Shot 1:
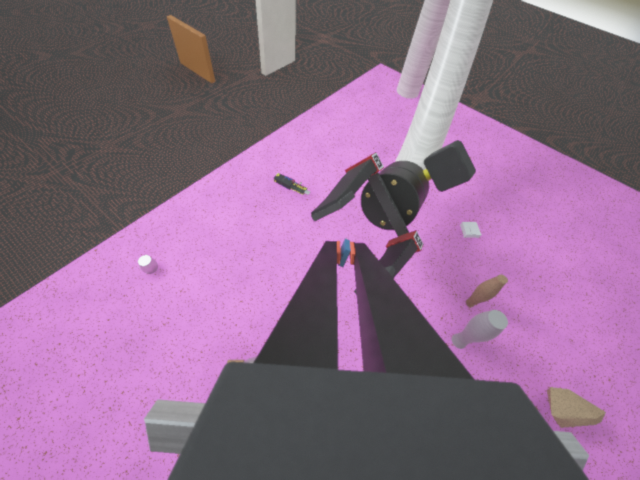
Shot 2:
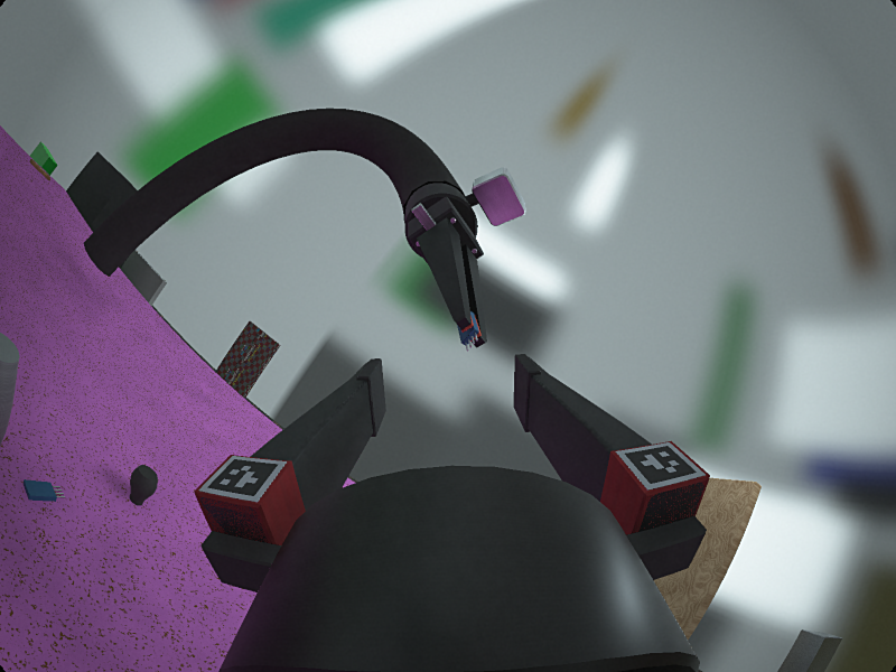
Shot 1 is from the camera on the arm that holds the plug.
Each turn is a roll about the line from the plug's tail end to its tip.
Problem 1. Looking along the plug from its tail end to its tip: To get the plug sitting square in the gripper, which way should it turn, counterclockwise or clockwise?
Counterclockwise
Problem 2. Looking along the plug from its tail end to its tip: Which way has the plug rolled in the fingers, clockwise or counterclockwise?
Clockwise
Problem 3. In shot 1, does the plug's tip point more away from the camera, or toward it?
Away
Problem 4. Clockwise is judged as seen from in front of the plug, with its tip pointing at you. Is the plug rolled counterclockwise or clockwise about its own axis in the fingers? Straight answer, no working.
Counterclockwise
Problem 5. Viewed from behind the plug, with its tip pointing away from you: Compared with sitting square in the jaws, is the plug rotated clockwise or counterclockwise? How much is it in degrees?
Clockwise, 18.7°
